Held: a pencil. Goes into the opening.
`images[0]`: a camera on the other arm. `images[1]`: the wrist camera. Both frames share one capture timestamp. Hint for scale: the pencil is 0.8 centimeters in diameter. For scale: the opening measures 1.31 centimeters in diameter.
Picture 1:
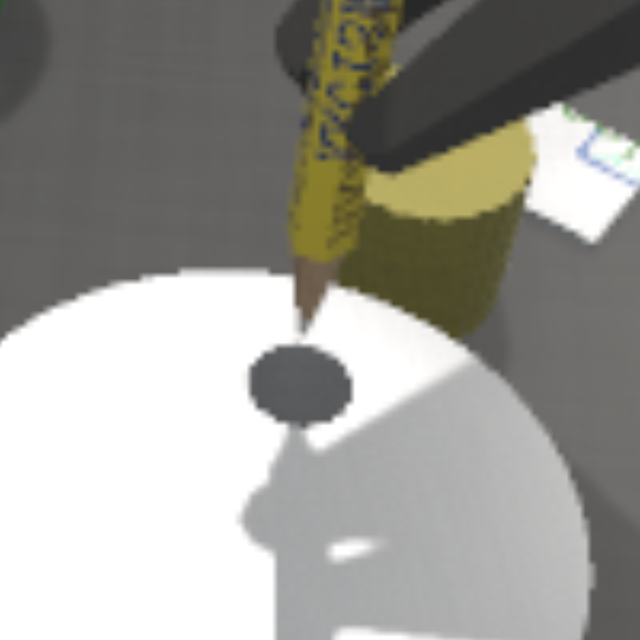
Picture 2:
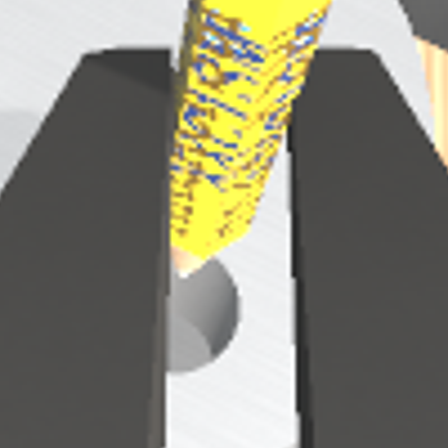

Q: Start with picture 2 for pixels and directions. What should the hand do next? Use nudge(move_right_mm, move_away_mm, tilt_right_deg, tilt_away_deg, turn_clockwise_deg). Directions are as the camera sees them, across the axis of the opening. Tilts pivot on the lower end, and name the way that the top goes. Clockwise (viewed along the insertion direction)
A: nudge(-0.4, -0.6, 0, 0, 0)
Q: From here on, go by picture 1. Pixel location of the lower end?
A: (302, 334)
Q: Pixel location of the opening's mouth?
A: (299, 384)
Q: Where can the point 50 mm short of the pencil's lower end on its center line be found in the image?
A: (360, 4)
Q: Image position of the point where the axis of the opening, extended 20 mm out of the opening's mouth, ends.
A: (319, 274)
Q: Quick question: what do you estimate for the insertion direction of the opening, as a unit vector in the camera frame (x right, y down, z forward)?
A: [-0.06, 0.58, 0.81]
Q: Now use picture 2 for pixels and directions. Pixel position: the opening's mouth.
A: (169, 306)
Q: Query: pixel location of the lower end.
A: (183, 273)
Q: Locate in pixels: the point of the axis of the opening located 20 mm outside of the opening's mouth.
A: (186, 240)
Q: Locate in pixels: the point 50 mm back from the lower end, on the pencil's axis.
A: (251, 23)
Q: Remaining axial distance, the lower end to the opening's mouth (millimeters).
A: 9.2 mm
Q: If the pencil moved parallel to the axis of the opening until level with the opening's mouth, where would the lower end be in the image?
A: (175, 301)
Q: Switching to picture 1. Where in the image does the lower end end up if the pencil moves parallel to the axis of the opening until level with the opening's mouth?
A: (293, 383)
